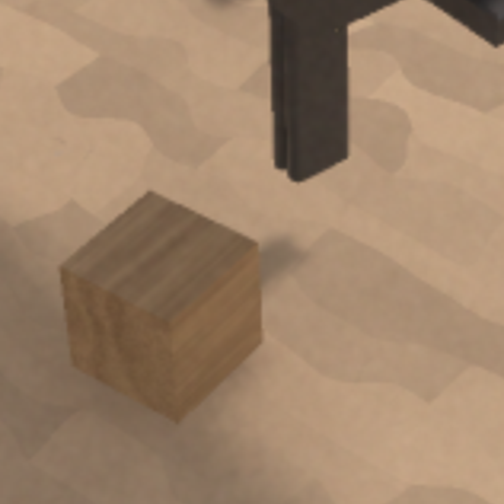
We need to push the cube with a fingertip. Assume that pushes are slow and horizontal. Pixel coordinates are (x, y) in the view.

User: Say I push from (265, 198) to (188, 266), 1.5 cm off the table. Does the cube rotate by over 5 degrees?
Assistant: No.
